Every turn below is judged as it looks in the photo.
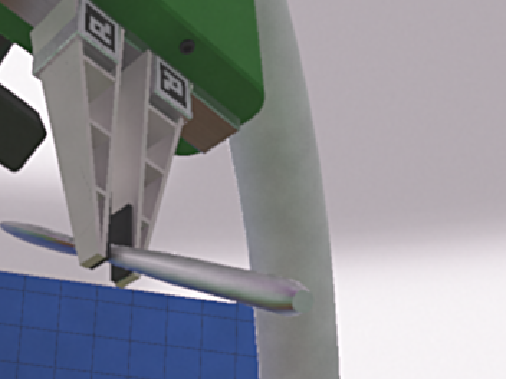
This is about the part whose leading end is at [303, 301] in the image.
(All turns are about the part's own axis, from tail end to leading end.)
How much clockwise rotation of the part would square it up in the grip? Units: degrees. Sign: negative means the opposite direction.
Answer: 9
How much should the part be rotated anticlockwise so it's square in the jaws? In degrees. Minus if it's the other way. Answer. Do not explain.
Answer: -9
